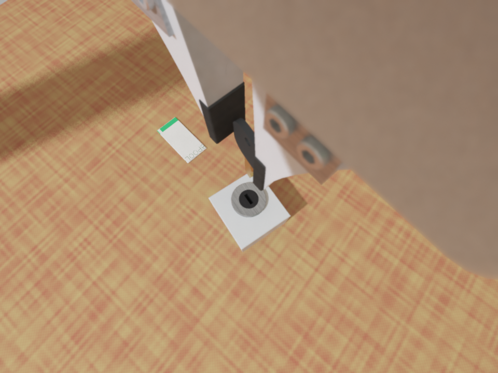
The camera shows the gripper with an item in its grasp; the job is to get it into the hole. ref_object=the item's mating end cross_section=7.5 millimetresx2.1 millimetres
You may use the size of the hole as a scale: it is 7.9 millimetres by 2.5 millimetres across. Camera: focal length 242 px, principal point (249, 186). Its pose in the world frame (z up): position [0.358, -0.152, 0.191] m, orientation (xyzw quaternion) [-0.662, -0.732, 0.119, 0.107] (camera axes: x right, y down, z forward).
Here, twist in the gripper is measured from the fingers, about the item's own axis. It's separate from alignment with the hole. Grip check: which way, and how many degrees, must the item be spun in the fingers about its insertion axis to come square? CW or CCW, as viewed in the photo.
CCW 9°

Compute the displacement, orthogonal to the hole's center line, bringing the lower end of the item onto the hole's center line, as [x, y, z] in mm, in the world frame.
[5.0, -0.4, 0.0]
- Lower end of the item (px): (250, 175)
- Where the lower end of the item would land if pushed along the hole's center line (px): (250, 192)
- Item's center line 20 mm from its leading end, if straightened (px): (250, 161)
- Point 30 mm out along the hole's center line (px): (248, 184)
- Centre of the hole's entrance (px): (248, 198)

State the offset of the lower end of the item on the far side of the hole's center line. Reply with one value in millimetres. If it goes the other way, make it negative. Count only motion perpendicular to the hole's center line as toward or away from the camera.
5.0

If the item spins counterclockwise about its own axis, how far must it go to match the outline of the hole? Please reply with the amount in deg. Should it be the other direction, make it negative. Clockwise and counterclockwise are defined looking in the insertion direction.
1

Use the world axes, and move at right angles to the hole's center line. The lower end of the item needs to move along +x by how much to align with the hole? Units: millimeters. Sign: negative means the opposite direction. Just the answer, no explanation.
5.0
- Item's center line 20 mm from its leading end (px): (250, 161)

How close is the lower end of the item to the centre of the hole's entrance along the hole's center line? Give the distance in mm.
Can't tell exactly at this size: about 26 to 43 mm. A closer look would help.
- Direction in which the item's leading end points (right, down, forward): [0.00, 0.32, 0.95]

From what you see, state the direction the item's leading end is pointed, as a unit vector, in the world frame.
[0.00, 0.00, -1.00]

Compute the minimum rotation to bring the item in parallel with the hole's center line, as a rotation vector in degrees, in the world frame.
[0, 0, 0]
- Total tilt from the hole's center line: 0 degrees
